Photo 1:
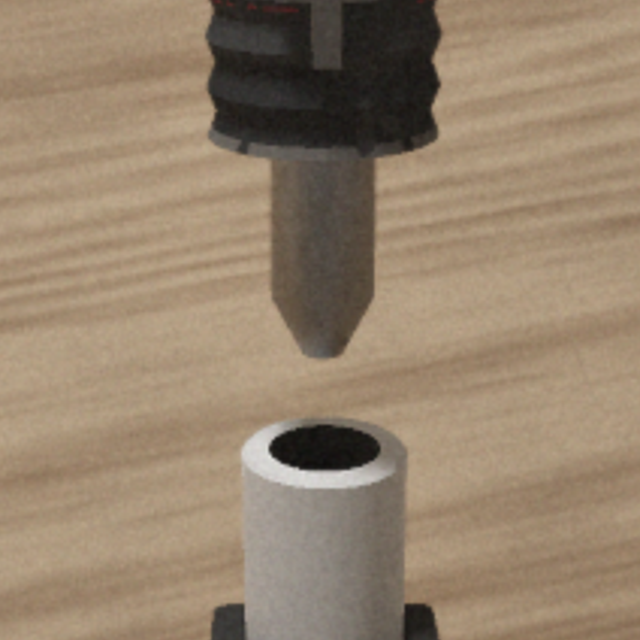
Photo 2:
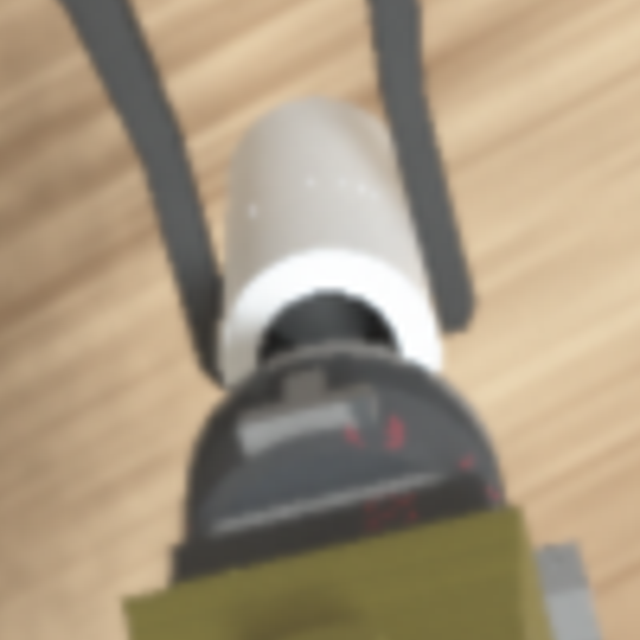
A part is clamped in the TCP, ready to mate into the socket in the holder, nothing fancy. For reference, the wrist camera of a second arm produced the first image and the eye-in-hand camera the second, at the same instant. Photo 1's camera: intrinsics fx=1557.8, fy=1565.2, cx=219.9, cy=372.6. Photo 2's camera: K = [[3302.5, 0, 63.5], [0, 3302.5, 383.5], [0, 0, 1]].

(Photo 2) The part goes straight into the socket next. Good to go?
Yes. It's lined up and straight, so push it straight in.
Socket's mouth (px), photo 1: (324, 447)
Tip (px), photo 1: (322, 351)
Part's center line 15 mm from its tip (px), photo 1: (322, 172)
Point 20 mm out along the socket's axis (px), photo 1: (324, 217)
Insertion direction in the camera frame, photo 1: [0.02, 0.93, 0.37]
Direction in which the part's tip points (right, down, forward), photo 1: [0.02, 0.93, 0.37]
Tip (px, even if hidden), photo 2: (335, 398)
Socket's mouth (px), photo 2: (329, 358)
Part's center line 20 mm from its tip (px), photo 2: (343, 505)
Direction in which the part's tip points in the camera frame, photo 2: [0.06, -0.30, 0.95]
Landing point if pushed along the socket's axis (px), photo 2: (331, 358)
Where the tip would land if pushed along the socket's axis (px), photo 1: (322, 447)
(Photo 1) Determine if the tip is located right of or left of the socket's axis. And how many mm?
0.2 mm left
